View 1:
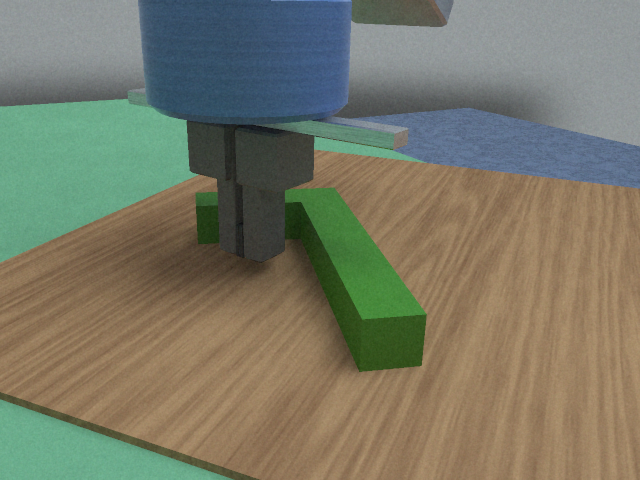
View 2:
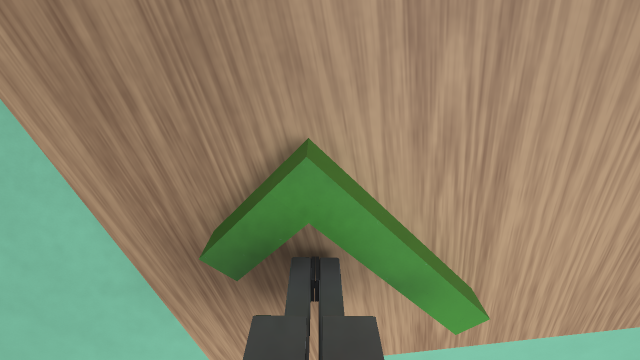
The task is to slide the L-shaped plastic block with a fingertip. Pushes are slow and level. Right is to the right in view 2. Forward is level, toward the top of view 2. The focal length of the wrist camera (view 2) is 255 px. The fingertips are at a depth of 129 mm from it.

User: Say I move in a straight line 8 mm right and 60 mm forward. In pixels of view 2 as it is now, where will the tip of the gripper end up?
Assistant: [333, 159]

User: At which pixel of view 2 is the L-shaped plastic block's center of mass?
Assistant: [358, 245]

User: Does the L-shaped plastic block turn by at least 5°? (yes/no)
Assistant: yes
